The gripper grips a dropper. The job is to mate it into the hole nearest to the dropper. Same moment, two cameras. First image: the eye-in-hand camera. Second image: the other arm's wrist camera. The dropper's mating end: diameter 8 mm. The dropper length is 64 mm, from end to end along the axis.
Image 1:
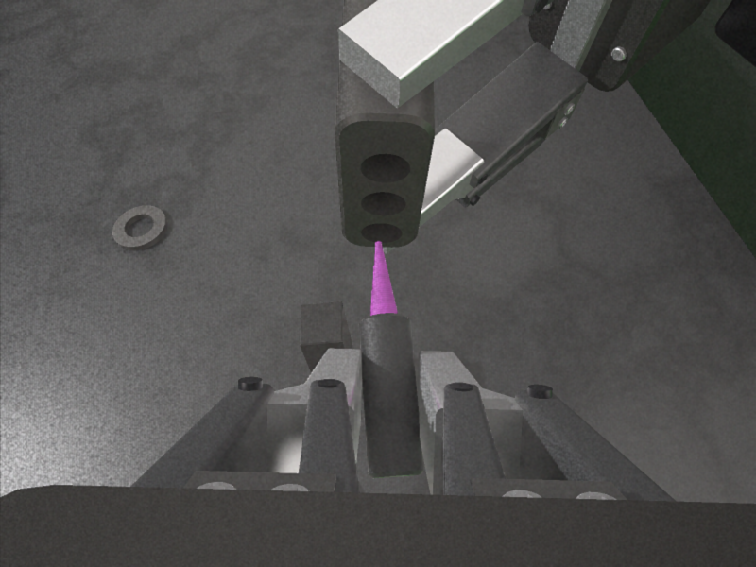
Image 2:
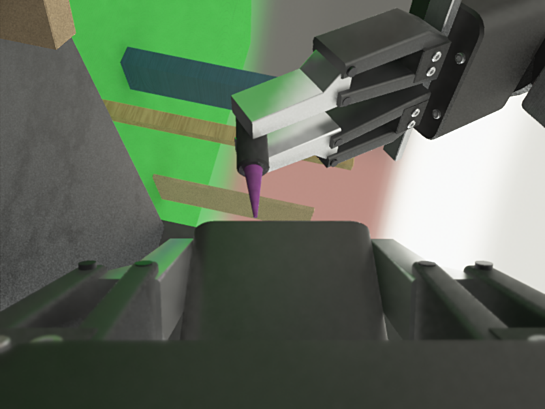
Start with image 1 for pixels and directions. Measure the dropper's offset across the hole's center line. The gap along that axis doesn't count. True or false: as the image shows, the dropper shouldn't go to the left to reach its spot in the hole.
True
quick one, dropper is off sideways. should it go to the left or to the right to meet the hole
to the right
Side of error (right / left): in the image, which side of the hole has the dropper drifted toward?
Left
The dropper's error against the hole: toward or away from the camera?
Away
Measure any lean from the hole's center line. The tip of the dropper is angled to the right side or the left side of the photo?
It is angled to the left side.
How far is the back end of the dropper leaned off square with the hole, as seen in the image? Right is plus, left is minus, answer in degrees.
5°
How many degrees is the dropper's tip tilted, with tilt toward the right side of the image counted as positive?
-5°
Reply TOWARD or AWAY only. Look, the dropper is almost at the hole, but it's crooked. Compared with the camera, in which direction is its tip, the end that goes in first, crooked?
TOWARD
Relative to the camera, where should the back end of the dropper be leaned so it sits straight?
Toward the camera
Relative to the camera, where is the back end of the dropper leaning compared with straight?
Away from the camera
